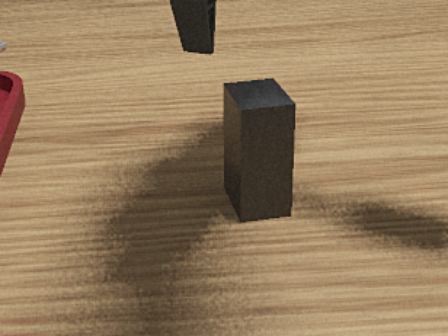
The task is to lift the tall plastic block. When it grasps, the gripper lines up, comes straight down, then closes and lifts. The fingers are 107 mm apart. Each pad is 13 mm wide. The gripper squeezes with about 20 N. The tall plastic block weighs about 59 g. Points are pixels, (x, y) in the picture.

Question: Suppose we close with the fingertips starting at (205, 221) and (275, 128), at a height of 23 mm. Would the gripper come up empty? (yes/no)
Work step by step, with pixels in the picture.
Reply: Way in: clear.
The fingers overlap it by 42 mm from their tips.
Width at the pads: 45 mm
Once gripped, the pads press on it head-on.
Weight: about 59 g
Center of mass: (257, 149), 4 mm horizontally from the middle of where it's gripped
The pads can hold that.
Answer: no
